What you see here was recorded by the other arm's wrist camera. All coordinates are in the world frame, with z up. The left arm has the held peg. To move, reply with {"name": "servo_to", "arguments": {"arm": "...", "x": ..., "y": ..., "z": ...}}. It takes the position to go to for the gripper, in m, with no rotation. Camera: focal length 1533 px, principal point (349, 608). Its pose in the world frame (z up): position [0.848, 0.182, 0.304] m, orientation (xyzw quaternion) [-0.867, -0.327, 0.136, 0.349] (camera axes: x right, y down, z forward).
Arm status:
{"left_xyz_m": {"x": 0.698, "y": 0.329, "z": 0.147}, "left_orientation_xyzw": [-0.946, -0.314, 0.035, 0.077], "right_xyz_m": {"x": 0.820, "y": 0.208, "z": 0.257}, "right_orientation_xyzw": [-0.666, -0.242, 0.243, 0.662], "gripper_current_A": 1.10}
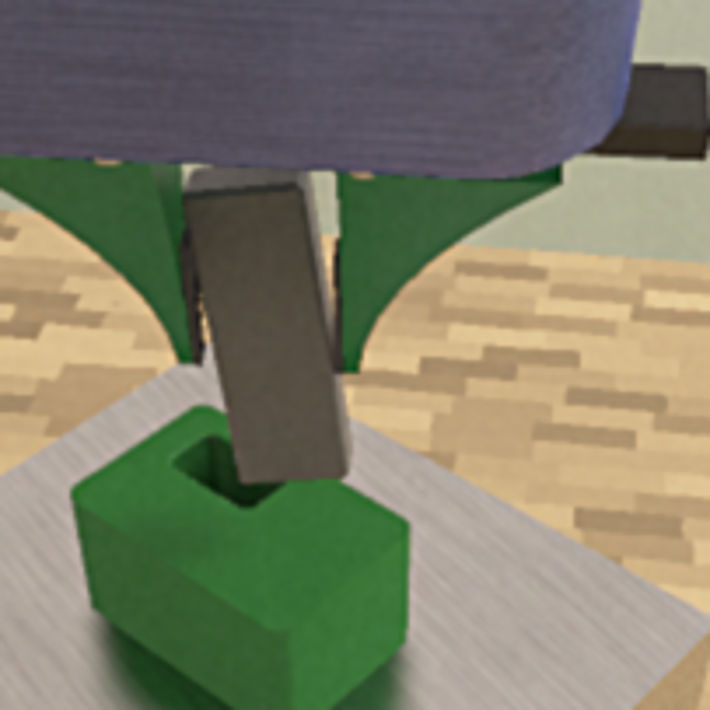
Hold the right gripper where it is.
{"name": "servo_to", "arguments": {"arm": "right", "x": 0.820, "y": 0.208, "z": 0.257}}
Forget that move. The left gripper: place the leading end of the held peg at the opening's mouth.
{"name": "servo_to", "arguments": {"arm": "left", "x": 0.677, "y": 0.331, "z": 0.133}}
